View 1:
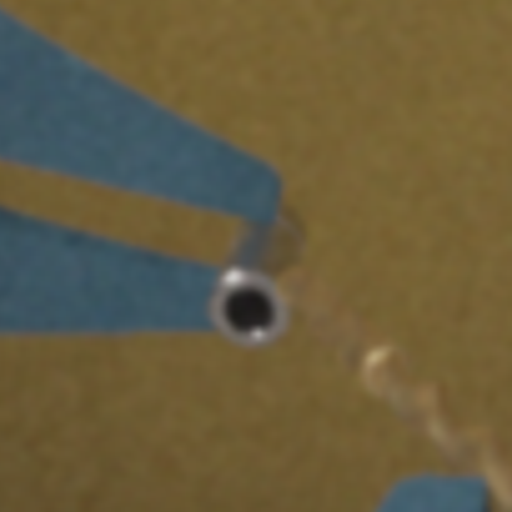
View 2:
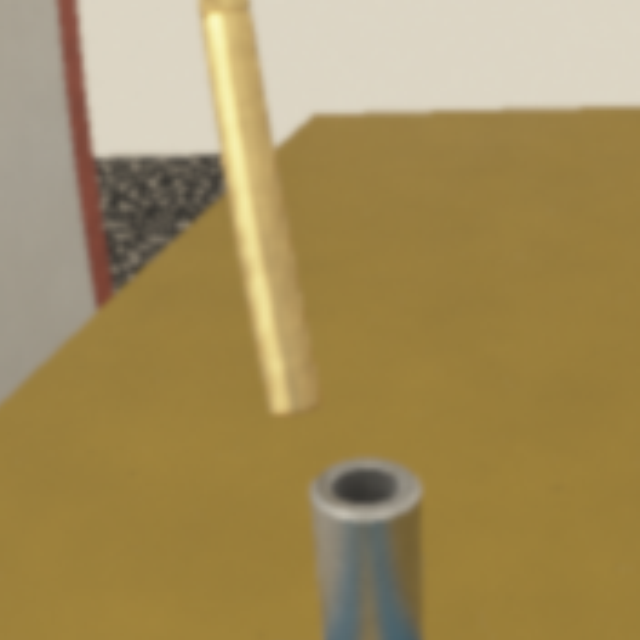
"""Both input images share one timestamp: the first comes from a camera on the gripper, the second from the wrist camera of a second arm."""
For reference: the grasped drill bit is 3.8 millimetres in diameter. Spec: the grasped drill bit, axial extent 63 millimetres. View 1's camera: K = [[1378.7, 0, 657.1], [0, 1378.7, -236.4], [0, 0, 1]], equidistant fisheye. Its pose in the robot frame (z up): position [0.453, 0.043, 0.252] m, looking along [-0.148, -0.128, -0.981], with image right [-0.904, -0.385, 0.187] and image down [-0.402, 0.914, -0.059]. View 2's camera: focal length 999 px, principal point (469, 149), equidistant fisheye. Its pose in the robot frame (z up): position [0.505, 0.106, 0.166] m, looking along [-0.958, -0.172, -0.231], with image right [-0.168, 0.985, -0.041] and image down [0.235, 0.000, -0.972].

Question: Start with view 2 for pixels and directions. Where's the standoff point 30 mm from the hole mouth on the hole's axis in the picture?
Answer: (352, 35)

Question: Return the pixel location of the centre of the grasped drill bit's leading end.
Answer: (297, 411)

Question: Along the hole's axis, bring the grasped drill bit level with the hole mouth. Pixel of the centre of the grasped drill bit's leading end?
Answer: (300, 453)

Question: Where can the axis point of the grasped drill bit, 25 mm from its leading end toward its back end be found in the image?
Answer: (232, 58)

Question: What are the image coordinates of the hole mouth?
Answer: (365, 484)

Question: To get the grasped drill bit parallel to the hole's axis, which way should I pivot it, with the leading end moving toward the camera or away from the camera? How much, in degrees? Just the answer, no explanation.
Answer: Away, 18 degrees

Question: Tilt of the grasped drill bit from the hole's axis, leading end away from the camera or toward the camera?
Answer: Toward

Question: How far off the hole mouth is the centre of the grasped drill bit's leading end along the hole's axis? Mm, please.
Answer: 3 mm

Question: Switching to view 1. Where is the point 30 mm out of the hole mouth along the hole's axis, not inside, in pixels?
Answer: (204, 462)

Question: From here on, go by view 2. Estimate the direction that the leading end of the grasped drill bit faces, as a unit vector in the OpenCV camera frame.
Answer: [0.18, 0.98, -0.05]

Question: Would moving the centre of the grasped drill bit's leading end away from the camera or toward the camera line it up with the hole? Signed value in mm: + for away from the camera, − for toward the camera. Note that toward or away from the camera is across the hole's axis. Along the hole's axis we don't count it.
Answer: -5

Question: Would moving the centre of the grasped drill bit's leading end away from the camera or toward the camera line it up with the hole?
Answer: Toward

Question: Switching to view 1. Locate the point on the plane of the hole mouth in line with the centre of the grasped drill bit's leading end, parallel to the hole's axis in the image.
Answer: (298, 272)

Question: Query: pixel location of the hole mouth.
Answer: (248, 311)

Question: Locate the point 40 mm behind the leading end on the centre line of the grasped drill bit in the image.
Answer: (447, 424)

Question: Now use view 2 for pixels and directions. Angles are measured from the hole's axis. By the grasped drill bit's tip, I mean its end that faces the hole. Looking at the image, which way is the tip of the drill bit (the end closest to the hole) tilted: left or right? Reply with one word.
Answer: right

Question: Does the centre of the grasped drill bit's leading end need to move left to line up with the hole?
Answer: No

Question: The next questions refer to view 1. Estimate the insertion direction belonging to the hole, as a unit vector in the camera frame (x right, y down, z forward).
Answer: [-0.17, 0.01, 0.99]

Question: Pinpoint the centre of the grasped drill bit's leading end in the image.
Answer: (295, 285)

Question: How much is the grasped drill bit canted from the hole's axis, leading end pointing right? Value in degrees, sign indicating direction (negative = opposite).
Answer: -15

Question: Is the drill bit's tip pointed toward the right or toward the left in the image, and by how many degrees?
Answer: Toward the left, 15°

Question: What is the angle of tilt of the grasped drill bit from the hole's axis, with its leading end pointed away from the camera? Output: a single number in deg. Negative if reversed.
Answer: 12
